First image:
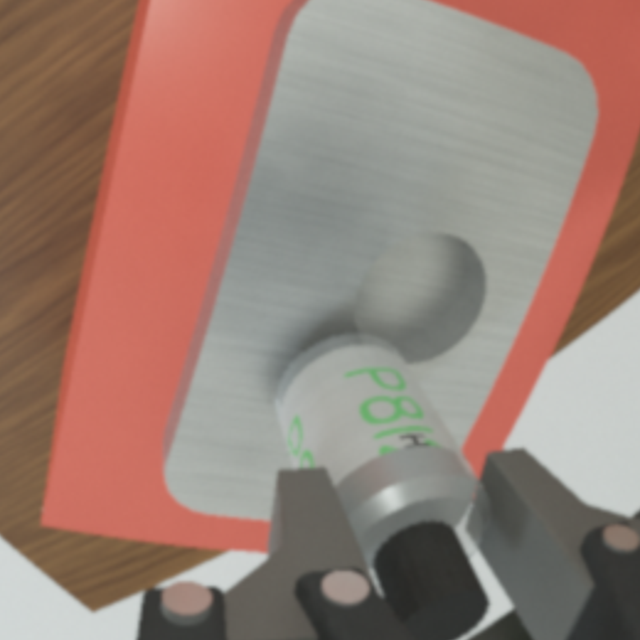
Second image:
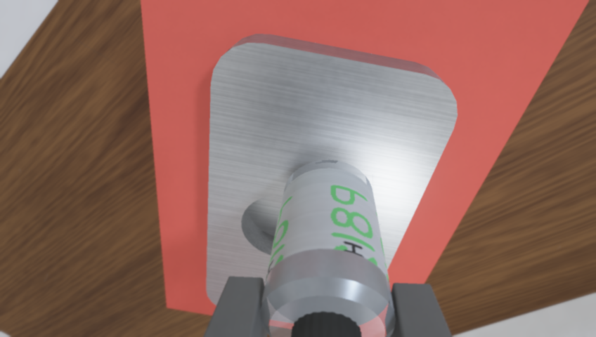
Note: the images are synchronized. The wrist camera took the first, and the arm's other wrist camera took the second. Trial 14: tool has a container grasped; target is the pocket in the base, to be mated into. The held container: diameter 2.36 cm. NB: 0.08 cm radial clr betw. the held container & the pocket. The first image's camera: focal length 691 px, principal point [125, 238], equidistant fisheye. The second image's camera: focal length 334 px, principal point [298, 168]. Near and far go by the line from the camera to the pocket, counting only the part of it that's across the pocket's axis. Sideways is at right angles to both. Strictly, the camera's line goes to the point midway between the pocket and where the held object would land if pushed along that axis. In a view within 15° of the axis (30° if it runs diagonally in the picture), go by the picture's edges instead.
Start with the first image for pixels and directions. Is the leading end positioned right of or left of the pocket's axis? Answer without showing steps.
Left
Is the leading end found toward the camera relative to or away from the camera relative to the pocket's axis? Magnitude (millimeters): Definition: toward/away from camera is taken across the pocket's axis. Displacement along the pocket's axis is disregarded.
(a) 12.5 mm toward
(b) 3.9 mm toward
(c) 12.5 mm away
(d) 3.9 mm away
d
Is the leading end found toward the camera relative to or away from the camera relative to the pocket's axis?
Away
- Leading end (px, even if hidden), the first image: [339, 386]
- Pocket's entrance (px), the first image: [422, 301]
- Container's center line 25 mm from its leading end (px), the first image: [383, 480]
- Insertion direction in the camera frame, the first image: [0.00, -0.37, 0.93]
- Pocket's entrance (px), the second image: [282, 228]
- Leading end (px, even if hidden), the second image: [328, 193]
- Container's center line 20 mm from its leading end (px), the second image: [327, 248]
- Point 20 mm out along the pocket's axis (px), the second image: [272, 282]
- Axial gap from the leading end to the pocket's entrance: 2.2 mm
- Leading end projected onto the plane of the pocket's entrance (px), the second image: [328, 188]
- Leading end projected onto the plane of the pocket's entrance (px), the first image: [336, 379]
